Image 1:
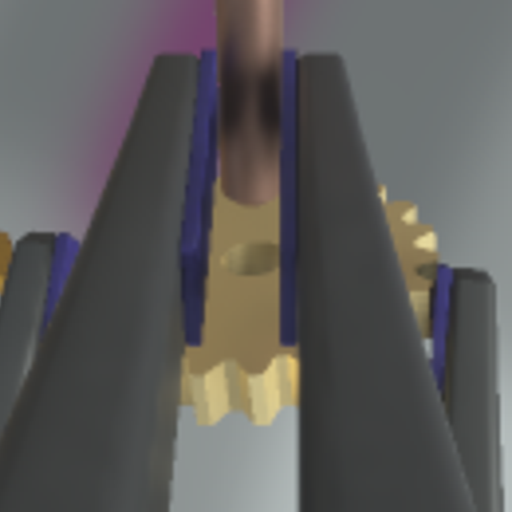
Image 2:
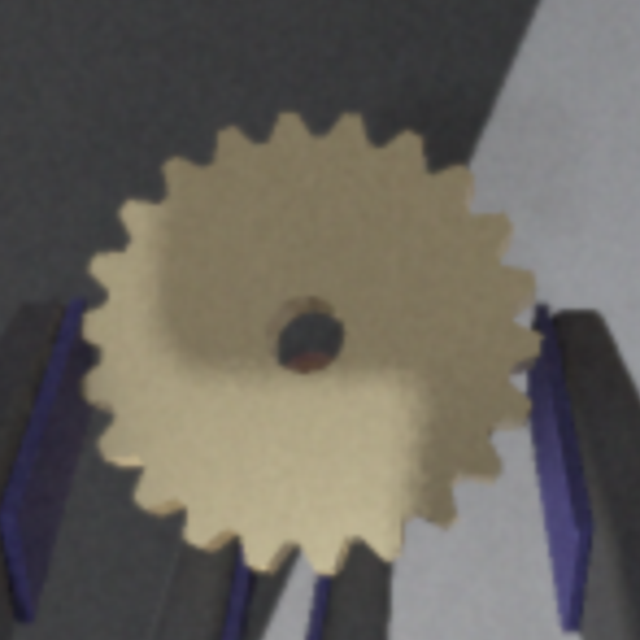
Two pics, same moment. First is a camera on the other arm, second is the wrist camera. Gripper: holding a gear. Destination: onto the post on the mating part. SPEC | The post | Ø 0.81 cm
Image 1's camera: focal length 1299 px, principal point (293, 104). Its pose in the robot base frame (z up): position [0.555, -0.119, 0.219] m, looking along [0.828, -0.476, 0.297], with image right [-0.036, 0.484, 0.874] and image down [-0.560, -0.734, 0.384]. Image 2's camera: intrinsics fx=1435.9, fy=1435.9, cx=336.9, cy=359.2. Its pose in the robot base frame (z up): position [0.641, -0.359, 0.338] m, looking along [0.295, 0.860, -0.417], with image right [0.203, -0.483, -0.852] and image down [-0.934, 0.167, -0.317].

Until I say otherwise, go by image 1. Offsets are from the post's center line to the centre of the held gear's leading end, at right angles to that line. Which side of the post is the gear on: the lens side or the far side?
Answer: the far side
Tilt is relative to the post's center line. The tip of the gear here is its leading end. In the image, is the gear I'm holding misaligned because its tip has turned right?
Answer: No
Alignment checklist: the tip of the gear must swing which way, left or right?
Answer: right
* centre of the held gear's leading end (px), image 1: (253, 258)
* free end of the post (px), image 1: (252, 195)
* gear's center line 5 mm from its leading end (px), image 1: (257, 289)
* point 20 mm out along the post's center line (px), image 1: (254, 321)
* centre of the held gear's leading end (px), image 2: (313, 348)
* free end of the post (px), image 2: (313, 384)
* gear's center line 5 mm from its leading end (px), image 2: (308, 339)
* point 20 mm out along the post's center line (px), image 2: (307, 353)
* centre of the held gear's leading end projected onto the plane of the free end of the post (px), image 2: (316, 366)
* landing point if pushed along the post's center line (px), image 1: (252, 186)
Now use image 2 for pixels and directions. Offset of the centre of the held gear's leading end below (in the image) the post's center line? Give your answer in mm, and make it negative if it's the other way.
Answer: -2.2
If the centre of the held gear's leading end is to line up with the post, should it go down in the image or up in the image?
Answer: down
